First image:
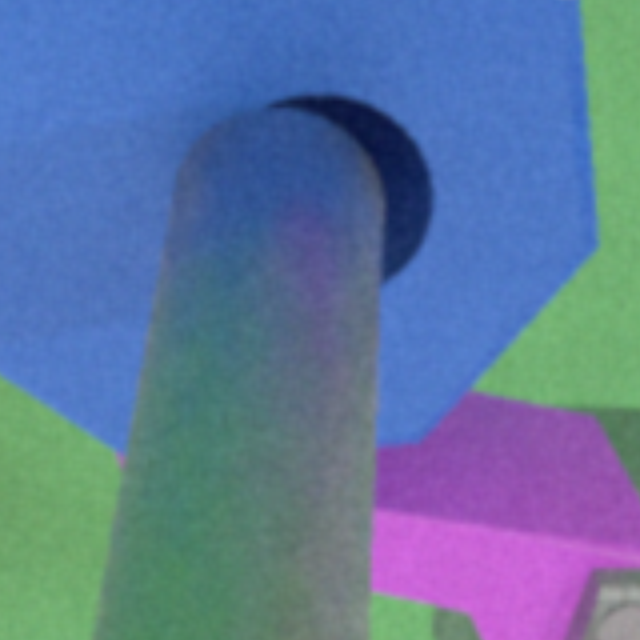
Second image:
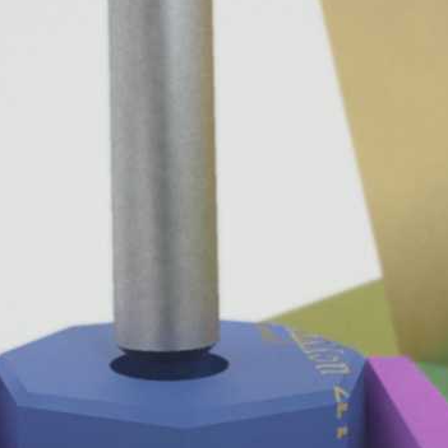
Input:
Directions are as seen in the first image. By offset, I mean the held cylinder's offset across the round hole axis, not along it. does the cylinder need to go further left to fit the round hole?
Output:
no
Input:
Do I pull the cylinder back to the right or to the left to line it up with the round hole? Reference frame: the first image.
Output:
right
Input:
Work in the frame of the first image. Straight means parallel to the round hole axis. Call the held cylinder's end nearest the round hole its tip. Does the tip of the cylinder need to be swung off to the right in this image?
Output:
No.
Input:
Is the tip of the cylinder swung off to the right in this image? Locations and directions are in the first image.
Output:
Yes.
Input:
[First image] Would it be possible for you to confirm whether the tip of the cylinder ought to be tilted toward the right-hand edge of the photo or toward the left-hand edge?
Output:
It ought to be tilted toward the left-hand edge.
